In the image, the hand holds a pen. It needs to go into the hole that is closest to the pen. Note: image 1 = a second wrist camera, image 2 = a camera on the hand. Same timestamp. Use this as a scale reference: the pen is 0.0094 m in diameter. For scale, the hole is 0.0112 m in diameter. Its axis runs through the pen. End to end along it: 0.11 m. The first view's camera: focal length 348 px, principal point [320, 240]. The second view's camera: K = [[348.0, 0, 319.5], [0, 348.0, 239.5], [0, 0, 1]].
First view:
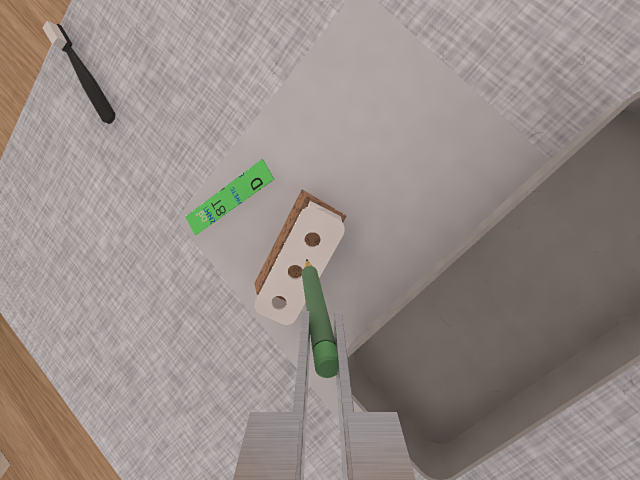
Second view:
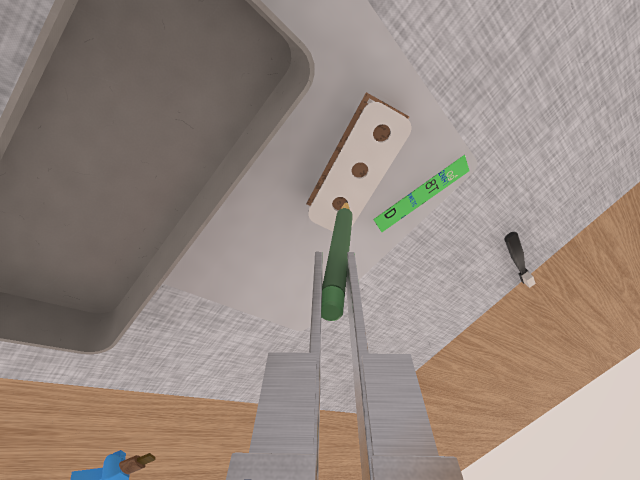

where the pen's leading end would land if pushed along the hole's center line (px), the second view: [345, 192]
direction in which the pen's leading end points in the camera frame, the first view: [-0.10, -0.30, 0.95]
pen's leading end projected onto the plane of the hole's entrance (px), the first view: [307, 251]
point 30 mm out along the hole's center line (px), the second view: [341, 222]

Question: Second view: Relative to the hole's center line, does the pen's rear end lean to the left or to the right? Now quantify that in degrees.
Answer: 6° left
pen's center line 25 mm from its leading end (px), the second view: [344, 217]
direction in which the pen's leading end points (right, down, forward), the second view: [0.12, -0.46, 0.88]
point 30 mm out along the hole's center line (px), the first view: [311, 254]

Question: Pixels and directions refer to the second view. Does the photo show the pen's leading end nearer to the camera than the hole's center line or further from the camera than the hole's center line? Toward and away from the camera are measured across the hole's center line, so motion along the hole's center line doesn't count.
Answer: nearer

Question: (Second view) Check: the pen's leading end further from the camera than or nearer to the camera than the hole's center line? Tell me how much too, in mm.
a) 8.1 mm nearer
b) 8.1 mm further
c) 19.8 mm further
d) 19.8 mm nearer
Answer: a
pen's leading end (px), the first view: [306, 259]
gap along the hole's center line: 16.1 mm
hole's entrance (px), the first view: [312, 240]
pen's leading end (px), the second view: [346, 201]
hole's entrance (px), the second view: [340, 204]
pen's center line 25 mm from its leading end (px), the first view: [309, 274]

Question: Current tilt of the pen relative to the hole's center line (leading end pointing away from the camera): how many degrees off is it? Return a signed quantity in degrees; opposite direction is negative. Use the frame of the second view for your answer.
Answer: +1
